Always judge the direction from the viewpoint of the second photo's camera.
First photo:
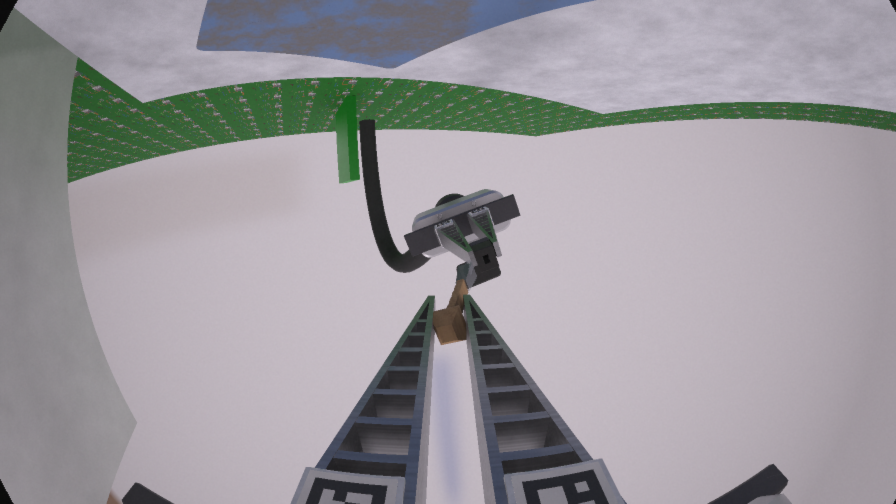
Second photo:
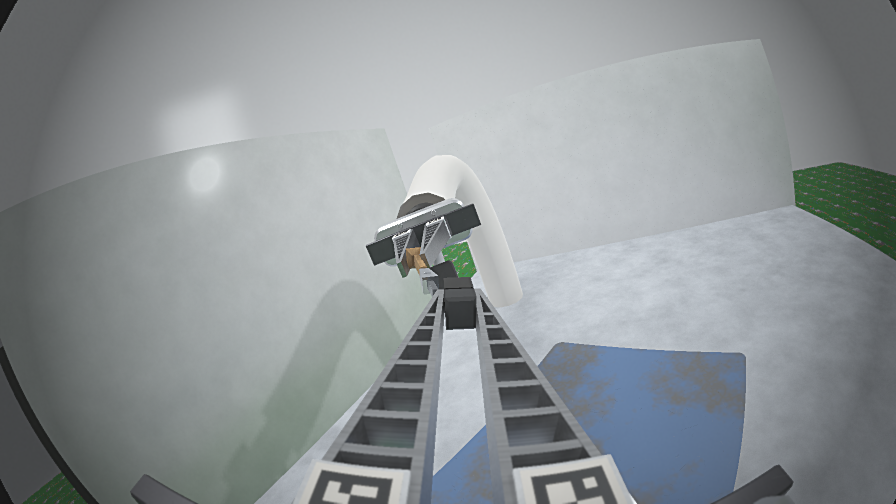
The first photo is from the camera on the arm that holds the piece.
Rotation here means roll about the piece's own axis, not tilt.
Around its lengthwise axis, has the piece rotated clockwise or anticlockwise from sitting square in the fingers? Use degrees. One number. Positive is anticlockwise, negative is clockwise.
-18.8
